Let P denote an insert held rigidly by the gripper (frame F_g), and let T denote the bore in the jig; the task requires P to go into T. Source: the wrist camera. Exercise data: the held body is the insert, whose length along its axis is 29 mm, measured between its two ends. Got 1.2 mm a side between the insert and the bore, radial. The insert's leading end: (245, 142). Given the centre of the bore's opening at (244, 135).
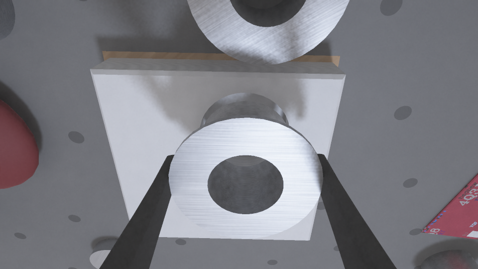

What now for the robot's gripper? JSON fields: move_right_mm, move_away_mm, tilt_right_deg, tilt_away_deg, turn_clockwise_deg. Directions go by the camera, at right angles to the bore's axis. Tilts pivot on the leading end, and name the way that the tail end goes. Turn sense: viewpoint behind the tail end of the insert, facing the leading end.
{"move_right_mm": -0.2, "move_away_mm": 0.1, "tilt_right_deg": 0, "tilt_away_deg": 0, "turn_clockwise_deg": 0}

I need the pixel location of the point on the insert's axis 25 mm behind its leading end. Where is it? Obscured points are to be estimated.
(245, 179)

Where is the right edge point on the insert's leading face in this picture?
(289, 141)

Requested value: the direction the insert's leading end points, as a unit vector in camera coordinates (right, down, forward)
[0.01, -0.49, 0.87]

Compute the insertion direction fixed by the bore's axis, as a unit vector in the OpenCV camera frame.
[0.01, -0.49, 0.87]

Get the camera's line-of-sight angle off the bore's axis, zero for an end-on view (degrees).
30°

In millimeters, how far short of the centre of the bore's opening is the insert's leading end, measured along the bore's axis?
6 mm

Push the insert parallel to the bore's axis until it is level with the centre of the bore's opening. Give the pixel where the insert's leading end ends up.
(244, 135)
